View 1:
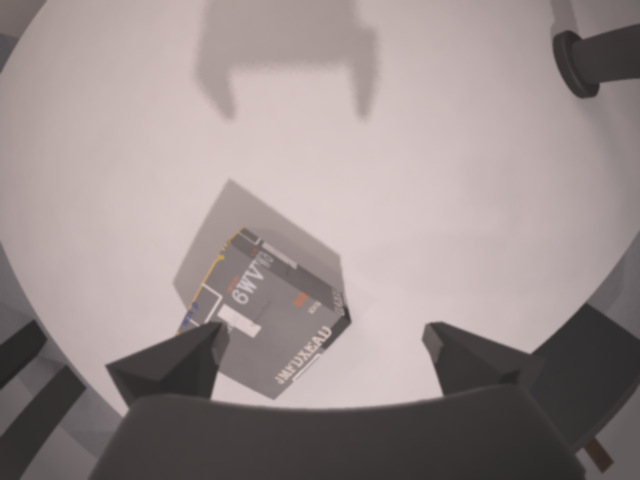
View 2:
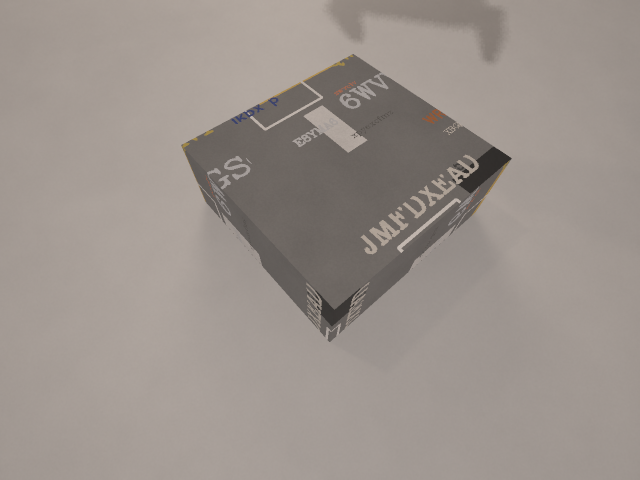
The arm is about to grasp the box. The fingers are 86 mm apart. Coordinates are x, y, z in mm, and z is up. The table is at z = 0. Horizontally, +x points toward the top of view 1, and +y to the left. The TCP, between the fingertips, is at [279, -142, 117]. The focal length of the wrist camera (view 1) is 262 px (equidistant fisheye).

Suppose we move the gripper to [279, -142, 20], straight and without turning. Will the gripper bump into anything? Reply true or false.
true

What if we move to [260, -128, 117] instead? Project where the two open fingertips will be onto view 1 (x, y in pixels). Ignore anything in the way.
[209, 361] and [388, 365]
